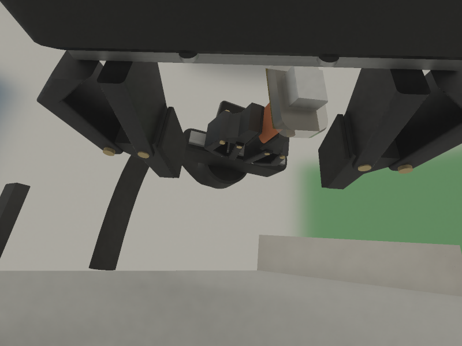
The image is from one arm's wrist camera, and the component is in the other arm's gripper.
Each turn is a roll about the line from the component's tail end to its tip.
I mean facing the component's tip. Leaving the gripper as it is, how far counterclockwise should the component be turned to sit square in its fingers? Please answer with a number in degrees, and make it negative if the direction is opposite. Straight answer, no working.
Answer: -12
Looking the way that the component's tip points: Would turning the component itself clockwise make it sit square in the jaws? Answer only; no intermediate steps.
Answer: No
